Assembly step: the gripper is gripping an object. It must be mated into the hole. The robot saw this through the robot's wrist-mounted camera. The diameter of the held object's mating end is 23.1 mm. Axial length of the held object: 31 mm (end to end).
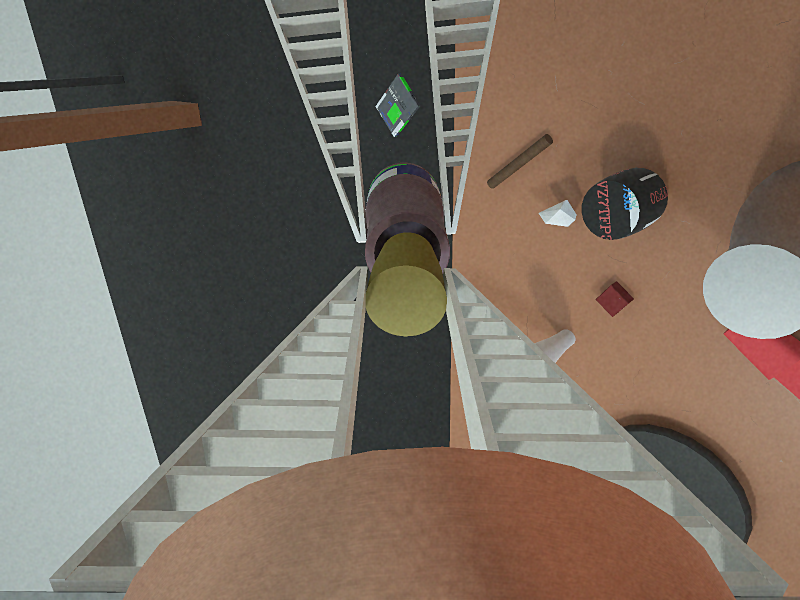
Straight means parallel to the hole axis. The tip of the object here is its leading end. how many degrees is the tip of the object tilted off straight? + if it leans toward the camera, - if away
+5.3°

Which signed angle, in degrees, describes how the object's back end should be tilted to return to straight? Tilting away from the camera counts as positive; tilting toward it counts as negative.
-5.3°

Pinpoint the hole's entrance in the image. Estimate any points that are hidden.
(407, 253)

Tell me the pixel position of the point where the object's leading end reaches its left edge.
(380, 258)

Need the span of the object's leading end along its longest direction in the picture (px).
53 px

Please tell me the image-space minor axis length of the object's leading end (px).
48 px

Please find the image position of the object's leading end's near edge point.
(405, 232)

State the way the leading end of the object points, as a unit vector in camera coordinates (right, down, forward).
[0.03, -0.51, 0.86]

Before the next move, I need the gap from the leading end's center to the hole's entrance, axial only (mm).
3.3 mm

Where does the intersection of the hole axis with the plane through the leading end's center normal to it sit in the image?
(407, 256)

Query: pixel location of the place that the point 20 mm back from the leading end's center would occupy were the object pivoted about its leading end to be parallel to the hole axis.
(408, 279)

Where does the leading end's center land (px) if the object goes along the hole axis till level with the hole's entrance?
(407, 253)
